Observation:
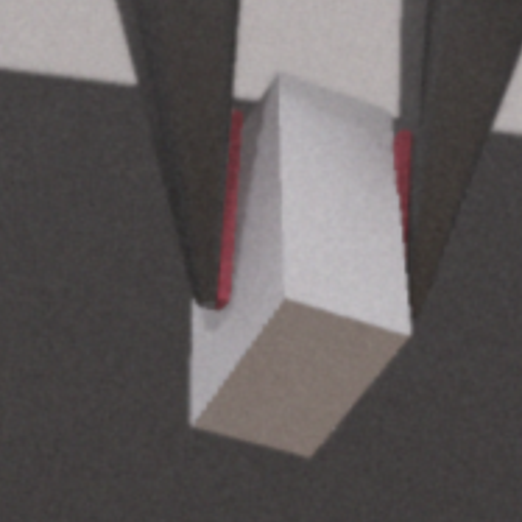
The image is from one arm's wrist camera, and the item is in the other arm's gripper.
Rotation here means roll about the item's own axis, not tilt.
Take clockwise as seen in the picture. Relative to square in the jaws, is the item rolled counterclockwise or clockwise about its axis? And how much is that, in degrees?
clockwise, 17 deg
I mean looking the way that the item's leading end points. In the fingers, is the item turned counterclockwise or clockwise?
counterclockwise
